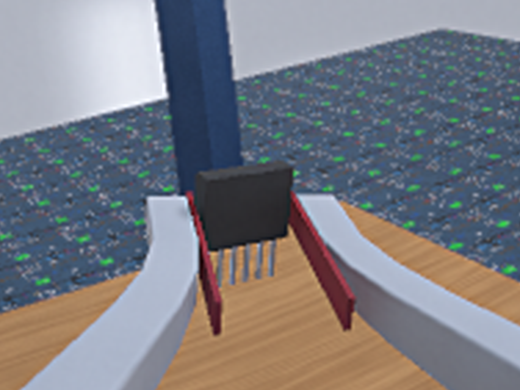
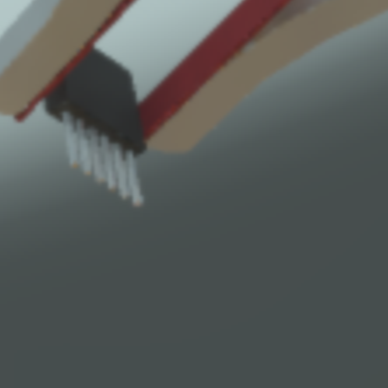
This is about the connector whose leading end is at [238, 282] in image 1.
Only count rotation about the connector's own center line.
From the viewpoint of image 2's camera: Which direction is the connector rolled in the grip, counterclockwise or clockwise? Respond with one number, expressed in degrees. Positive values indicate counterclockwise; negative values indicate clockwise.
-21.3

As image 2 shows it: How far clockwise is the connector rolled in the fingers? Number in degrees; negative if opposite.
21.3

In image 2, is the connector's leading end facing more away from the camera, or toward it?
toward

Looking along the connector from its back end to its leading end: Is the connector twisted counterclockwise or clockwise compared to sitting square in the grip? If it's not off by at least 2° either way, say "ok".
counterclockwise

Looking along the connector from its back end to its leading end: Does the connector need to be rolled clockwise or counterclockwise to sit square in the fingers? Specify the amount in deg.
21.3° clockwise
